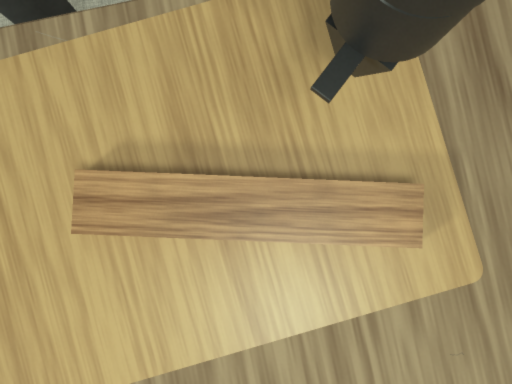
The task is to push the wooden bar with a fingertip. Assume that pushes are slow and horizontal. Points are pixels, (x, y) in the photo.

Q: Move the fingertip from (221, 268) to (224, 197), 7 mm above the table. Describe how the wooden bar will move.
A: It slides, and turns clockwise by about 20° (seen from above).
